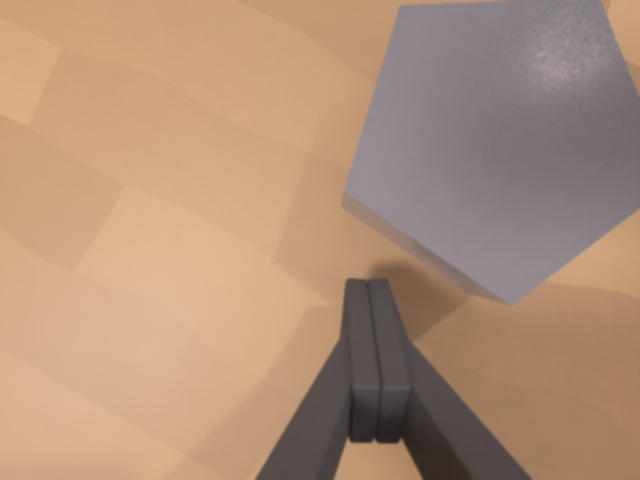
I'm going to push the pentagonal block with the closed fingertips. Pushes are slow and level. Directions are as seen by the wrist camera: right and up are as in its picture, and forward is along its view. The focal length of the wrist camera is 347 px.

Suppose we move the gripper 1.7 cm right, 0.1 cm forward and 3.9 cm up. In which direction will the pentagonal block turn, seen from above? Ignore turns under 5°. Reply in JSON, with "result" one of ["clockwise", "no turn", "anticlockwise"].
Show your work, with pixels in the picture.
The push goes from [364, 305] to [422, 168].
In the picture, it goes mostly up.
The center of mass is at [479, 151]. Projected to the push's height, it's at [471, 156].
The push's line passes left of the center of mass.
Pushing up, left of the center of mass, turns it clockwise.
Answer: {"result": "clockwise"}
